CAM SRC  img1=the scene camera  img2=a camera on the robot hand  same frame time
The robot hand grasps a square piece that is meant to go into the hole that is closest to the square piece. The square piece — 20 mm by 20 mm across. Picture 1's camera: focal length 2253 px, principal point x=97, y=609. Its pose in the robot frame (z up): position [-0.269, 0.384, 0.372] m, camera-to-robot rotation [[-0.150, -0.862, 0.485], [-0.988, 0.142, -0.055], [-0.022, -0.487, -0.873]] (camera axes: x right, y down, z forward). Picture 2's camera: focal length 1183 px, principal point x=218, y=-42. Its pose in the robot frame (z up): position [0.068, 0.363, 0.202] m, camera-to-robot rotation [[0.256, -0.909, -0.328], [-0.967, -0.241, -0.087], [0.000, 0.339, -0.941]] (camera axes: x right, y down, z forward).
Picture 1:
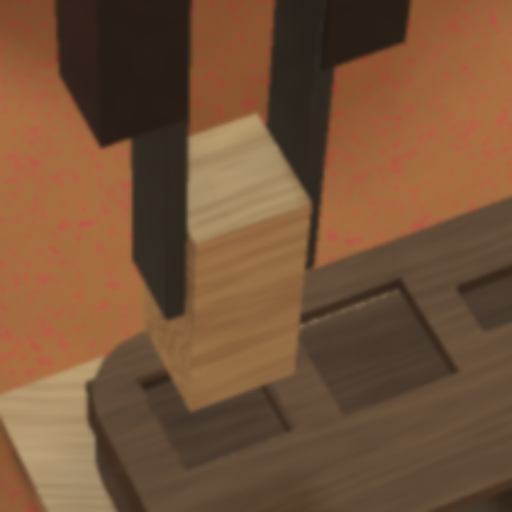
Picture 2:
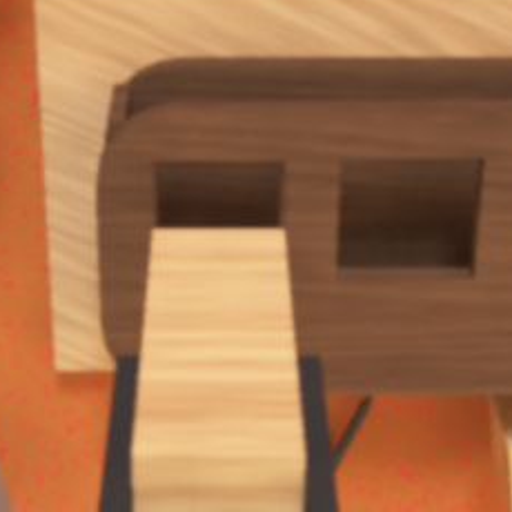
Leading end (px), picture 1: x=218, y=349
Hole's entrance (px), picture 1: x=215, y=404
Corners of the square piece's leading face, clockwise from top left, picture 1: x=143, y=326, x=245, y=289, x=294, y=373, x=190, y=411
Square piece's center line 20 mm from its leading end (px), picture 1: x=221, y=280
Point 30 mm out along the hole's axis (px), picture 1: x=219, y=306
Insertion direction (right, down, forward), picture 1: [0.02, 0.49, 0.87]
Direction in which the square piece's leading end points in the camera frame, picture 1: [0.02, 0.48, 0.88]
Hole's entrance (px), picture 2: x=218, y=220
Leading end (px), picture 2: x=218, y=284
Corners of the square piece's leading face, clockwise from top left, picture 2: x=153, y=229, x=283, y=229, x=281, y=337, x=155, y=337
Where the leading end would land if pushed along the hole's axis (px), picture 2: x=218, y=222
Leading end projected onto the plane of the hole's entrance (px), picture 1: x=216, y=406
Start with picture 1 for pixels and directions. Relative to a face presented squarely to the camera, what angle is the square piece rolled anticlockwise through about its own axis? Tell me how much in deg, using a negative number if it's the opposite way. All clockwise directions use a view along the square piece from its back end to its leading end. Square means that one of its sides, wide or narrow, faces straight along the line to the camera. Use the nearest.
27
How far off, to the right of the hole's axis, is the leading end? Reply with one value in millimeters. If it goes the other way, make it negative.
0.1
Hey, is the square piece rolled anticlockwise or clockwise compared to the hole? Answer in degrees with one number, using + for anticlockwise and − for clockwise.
0
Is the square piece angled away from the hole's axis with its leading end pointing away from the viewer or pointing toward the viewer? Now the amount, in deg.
0°
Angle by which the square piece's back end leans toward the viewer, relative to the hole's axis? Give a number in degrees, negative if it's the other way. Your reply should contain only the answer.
0
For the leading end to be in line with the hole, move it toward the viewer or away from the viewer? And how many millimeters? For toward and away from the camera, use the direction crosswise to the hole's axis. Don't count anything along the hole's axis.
0.3 mm away
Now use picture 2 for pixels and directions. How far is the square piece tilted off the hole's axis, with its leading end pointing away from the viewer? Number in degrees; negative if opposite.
0
